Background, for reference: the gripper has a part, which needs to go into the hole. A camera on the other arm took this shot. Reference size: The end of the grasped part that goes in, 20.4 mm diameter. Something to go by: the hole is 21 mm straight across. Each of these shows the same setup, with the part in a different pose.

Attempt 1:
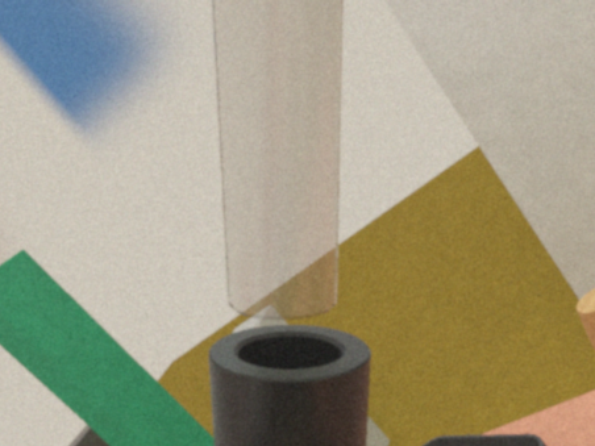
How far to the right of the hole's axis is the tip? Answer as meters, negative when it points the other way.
-0.001

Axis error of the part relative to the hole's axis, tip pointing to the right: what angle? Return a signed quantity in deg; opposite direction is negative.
0

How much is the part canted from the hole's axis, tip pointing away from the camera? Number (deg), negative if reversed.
0

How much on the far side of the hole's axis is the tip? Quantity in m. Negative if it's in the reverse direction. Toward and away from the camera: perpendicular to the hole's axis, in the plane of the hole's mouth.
-0.005

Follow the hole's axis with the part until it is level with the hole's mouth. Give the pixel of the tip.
(283, 357)

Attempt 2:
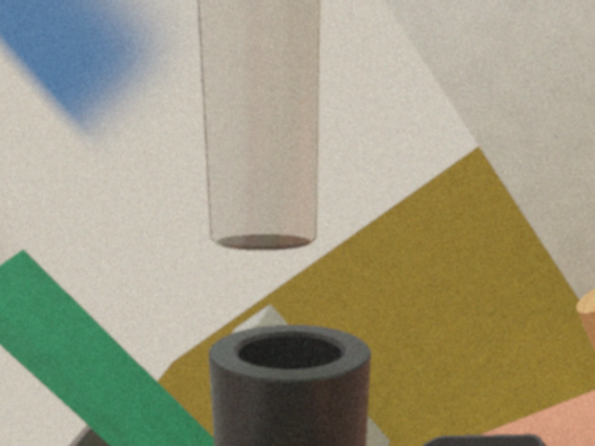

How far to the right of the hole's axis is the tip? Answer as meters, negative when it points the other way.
-0.005

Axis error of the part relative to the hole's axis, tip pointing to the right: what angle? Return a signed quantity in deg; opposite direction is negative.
0

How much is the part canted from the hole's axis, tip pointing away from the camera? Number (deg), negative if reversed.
-1

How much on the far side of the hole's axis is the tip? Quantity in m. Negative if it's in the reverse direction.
0.002

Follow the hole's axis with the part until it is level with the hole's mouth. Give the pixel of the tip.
(266, 345)

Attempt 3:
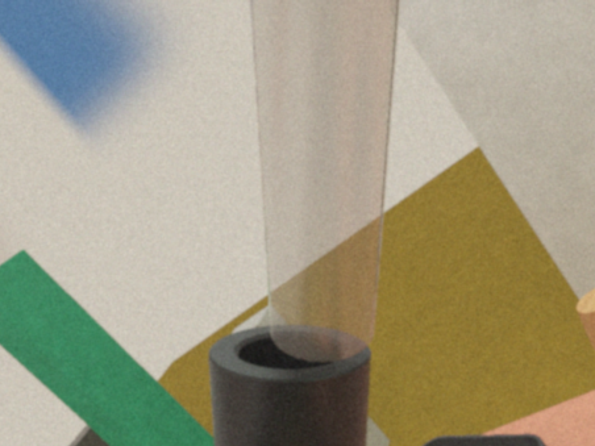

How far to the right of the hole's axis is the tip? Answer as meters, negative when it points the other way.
0.006

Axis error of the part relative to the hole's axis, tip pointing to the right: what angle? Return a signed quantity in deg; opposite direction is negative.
1

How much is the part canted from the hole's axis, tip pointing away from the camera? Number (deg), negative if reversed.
18

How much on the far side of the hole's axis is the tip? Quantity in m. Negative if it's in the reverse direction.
-0.001

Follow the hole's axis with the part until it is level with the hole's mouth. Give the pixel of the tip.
(321, 350)

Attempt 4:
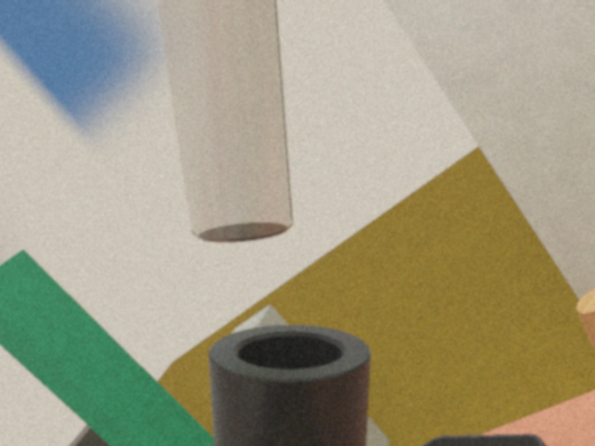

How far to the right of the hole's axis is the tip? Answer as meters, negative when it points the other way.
-0.009

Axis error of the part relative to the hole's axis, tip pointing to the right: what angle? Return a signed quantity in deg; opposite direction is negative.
4

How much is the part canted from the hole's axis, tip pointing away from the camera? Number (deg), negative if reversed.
2

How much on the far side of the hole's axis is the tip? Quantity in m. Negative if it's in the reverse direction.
0.009

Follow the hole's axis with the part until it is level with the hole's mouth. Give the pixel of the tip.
(247, 334)

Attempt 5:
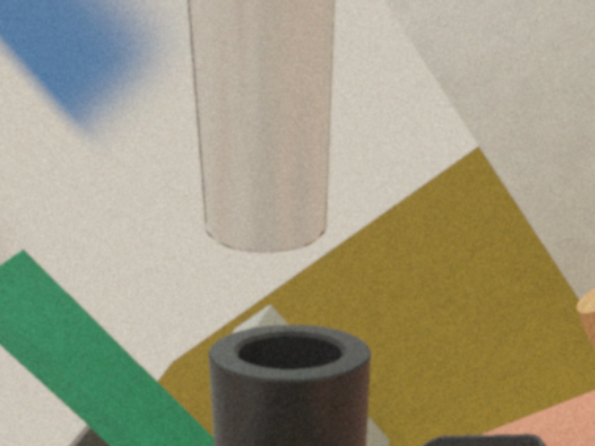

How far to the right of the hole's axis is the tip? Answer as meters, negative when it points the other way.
-0.004

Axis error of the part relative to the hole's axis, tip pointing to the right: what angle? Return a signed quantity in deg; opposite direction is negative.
0

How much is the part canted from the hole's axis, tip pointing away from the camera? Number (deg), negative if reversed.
12

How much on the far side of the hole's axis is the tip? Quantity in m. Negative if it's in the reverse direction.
-0.011

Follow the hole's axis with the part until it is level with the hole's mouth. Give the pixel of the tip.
(269, 370)

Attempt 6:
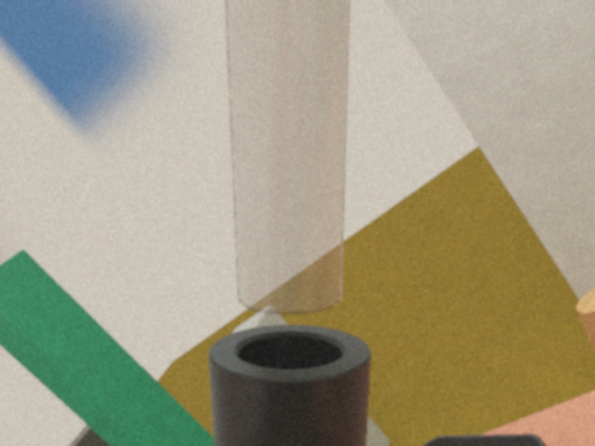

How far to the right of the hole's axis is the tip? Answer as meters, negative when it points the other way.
0.000

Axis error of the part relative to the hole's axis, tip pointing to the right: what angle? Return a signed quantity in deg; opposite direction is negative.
0

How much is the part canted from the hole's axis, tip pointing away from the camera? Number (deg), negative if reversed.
0

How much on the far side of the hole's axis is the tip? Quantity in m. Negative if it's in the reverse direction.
0.000

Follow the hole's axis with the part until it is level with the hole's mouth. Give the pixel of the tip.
(289, 348)
